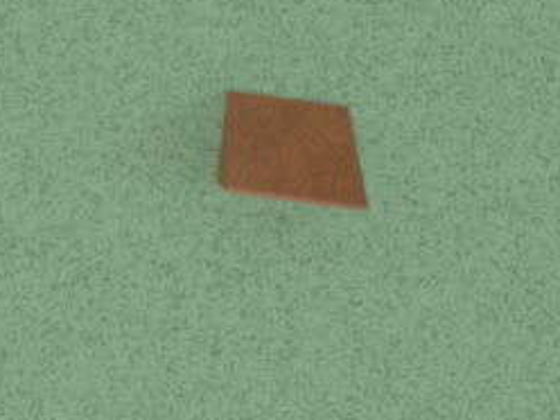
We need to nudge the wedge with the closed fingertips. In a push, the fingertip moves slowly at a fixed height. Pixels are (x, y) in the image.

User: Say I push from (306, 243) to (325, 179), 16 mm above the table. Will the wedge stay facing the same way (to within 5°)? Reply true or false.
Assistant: false
